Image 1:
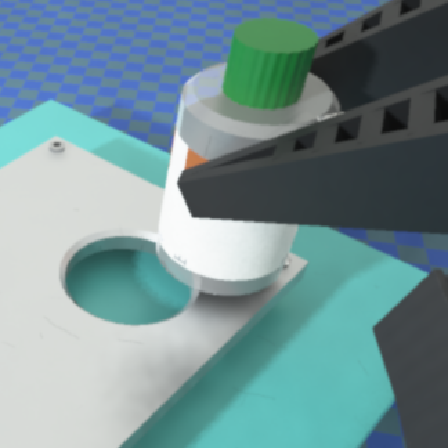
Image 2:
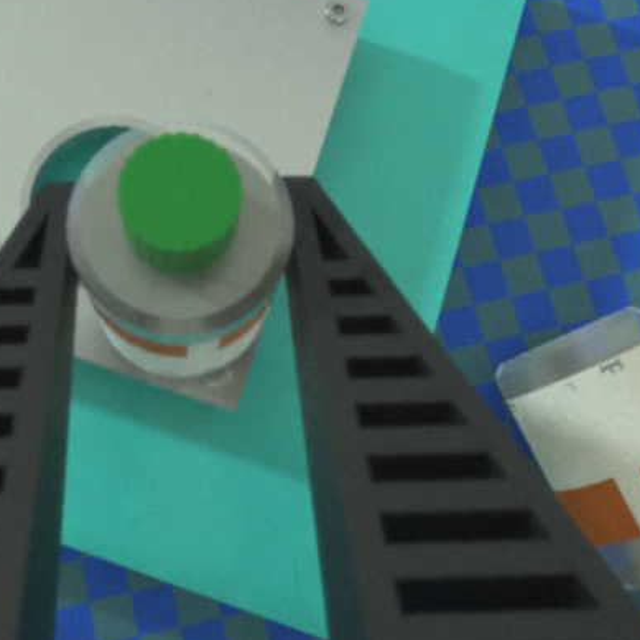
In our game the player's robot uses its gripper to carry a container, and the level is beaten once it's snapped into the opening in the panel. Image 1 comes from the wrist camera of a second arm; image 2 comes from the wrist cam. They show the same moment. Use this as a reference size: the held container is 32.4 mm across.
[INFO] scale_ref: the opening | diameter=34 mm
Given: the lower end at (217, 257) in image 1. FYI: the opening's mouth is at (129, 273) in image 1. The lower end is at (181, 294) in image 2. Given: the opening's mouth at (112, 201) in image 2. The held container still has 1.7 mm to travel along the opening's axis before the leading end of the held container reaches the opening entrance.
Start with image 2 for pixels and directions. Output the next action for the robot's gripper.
Shift the container 10 mm left and 21 mm to the far side. Then guide it straight in.
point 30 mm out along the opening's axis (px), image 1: (142, 179)
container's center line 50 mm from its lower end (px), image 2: (180, 214)
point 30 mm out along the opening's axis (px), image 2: (97, 144)
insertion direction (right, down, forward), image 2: [0.00, 0.25, 0.97]
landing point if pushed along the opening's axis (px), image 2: (181, 296)
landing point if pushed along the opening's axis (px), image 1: (216, 262)

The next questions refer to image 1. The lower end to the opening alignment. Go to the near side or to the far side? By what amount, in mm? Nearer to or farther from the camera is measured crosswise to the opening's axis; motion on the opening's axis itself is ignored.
near side, 10 mm

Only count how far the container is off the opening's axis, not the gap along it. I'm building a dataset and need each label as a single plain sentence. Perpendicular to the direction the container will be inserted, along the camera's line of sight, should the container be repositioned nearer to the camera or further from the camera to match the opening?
It should be repositioned nearer to the camera.
